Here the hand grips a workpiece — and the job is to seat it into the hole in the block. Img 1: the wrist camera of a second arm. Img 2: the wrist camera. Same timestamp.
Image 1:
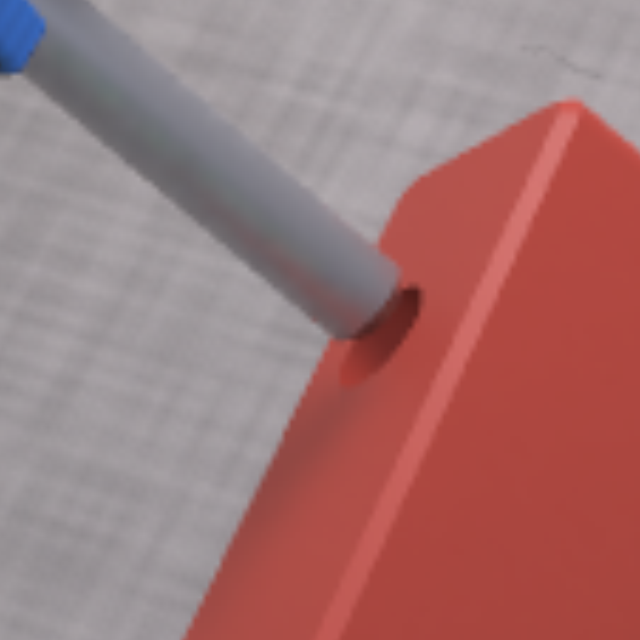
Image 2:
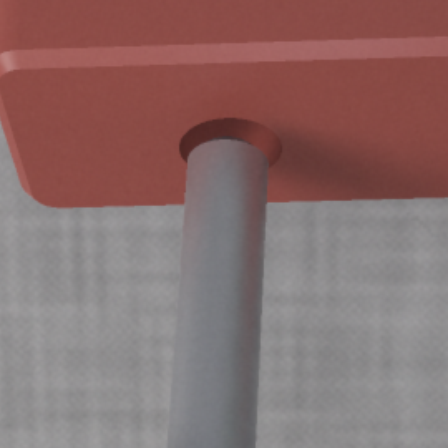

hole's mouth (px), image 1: (380, 336)
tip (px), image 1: (379, 313)
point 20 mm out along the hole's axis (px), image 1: (219, 209)
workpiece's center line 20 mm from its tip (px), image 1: (219, 177)
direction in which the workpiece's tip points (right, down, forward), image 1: [0.72, 0.61, 0.32]
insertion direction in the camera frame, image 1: [0.74, 0.58, 0.34]
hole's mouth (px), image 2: (230, 148)
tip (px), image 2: (228, 151)
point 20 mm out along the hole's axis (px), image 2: (229, 300)
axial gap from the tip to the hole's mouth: 2.3 mm
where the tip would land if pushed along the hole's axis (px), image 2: (229, 134)
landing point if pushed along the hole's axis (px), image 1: (397, 328)
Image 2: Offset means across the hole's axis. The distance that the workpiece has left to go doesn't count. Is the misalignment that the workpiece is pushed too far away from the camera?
No
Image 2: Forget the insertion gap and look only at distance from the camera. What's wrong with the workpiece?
Too close to the camera.
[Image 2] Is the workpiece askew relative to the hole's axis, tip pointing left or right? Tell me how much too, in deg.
2° right
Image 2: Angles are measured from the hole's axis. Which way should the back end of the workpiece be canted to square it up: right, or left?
It should be canted right.
